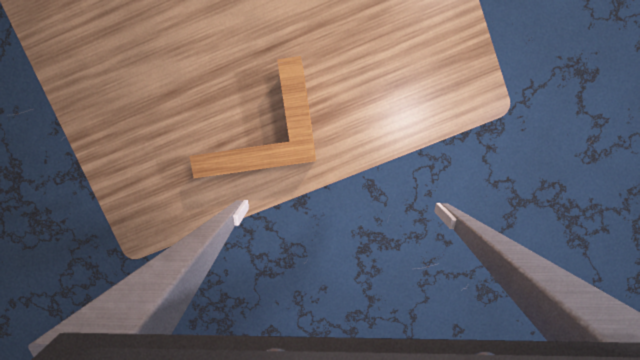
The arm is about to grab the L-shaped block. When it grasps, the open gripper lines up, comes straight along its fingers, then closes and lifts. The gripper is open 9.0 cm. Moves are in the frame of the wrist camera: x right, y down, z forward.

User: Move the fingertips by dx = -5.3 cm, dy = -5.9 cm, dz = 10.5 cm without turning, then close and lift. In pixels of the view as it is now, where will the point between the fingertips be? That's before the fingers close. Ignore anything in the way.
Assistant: (273, 129)

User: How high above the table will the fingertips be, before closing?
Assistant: 0.8 cm

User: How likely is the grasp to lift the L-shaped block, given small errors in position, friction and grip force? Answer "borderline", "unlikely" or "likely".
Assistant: likely
